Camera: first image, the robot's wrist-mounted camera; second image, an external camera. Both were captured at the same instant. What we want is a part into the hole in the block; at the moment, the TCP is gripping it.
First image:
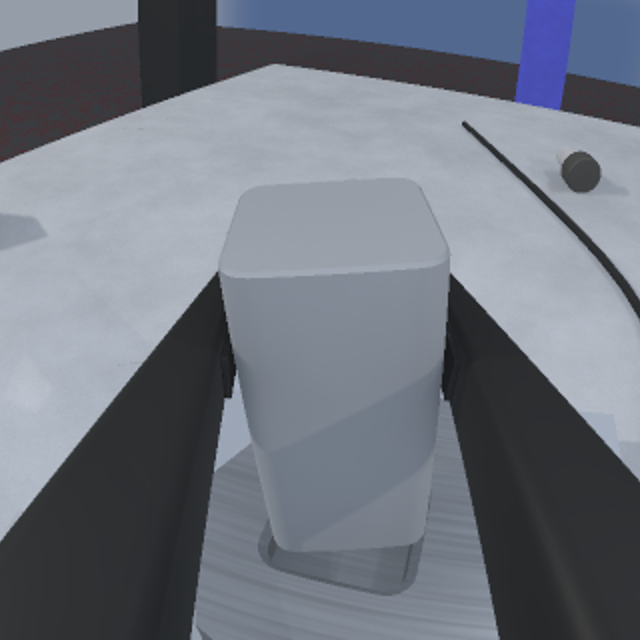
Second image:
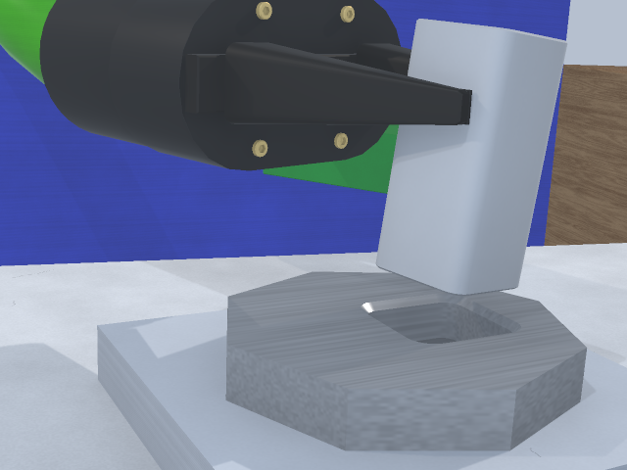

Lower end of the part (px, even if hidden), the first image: (347, 493)
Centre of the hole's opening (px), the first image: (348, 520)
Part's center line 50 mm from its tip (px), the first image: (336, 300)
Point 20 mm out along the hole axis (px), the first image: (356, 471)
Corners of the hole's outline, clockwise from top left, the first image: (303, 456), (425, 481), (403, 591), (261, 557)
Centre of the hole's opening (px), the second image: (439, 316)
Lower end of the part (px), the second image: (446, 276)
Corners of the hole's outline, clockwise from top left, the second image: (361, 305), (452, 294), (520, 328), (424, 342)
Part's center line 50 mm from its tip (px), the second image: (481, 86)
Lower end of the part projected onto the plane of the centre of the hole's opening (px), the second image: (443, 316)
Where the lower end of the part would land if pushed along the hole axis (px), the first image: (343, 518)

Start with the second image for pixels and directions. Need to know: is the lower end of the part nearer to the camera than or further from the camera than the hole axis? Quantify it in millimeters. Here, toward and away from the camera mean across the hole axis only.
Further, 0.6 mm

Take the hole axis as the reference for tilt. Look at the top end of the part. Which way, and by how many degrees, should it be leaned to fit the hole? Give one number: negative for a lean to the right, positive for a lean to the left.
+6°

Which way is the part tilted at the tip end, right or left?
Left

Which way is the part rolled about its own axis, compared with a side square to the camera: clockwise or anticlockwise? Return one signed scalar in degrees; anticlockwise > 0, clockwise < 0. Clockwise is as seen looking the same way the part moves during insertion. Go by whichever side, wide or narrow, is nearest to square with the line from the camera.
-35

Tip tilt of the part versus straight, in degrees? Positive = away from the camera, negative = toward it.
-3°

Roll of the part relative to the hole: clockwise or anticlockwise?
Anticlockwise
